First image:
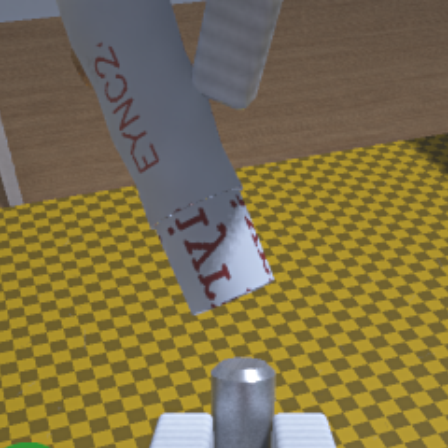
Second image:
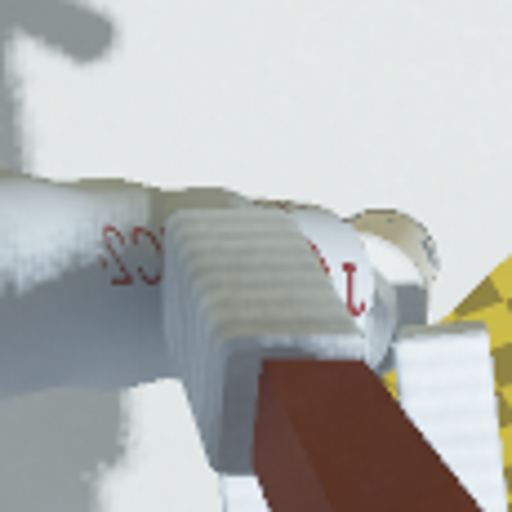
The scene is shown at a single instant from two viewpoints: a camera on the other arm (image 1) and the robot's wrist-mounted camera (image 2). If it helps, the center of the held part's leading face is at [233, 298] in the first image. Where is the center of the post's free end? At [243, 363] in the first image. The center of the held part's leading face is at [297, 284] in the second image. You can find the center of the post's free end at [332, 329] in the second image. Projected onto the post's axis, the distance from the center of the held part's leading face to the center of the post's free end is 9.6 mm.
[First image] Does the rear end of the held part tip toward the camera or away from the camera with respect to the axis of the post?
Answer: away
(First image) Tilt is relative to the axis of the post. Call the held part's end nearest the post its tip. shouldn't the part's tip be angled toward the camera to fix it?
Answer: no
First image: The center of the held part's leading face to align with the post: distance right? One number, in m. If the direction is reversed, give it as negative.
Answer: +0.0017
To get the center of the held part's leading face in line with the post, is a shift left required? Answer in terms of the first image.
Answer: no
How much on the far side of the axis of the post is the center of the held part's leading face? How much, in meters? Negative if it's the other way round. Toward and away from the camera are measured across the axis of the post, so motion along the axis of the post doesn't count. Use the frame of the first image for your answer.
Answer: +0.0053
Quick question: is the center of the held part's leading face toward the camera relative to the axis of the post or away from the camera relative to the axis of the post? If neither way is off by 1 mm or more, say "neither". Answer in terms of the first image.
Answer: away
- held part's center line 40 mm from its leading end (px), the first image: [129, 45]
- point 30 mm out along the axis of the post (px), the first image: [244, 162]
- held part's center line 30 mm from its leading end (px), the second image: [96, 284]
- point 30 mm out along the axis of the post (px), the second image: [301, 372]
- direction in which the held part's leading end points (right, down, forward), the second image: [0.68, 0.00, 0.73]
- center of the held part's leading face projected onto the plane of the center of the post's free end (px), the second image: [308, 276]
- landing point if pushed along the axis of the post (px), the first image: [233, 355]
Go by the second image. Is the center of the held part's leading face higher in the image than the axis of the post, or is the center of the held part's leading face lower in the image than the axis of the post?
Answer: higher
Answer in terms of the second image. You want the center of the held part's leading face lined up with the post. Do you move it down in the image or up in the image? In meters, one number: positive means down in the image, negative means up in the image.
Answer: +0.0050
